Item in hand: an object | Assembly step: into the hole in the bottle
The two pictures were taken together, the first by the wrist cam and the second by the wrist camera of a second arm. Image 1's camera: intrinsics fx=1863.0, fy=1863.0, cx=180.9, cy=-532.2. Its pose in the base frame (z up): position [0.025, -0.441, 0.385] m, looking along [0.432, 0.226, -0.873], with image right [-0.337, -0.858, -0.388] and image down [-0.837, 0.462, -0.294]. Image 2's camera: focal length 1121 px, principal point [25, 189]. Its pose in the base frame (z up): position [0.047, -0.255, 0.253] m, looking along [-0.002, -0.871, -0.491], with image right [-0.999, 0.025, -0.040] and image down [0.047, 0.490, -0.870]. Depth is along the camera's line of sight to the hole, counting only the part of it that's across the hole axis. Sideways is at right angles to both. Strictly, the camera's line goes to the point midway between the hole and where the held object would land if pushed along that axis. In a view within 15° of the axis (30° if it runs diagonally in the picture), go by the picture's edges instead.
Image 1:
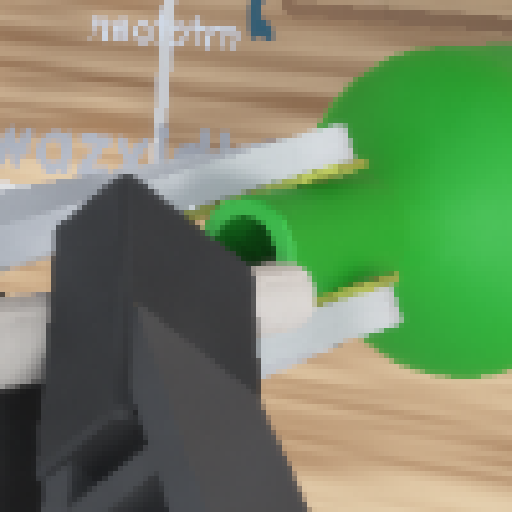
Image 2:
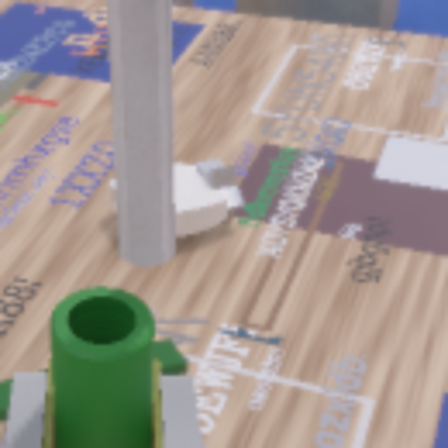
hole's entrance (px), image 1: [244, 254]
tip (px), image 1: [287, 296]
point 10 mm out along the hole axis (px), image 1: [199, 264]
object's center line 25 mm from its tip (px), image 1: [182, 313]
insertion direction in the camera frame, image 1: [0.51, 0.24, 0.83]
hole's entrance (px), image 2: [101, 319]
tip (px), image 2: [147, 249]
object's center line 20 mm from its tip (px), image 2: [142, 98]
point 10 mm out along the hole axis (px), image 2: [101, 253]
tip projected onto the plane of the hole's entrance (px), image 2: [146, 281]
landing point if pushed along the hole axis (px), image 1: [308, 290]
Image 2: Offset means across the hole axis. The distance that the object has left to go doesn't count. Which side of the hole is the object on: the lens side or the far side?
the far side
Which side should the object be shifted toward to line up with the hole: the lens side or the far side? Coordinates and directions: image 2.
the lens side
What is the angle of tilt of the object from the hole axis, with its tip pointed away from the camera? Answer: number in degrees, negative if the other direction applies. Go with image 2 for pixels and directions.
-5
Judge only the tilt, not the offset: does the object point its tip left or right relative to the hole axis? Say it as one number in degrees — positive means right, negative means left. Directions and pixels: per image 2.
2
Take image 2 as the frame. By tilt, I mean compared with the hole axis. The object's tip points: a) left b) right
b
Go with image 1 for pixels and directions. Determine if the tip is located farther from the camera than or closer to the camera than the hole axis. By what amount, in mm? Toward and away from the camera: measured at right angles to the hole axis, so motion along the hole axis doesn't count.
6.7 mm closer
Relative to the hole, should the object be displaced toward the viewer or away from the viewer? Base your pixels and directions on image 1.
Away from the viewer
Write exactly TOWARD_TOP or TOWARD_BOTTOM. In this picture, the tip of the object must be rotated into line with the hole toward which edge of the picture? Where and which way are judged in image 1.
TOWARD_TOP
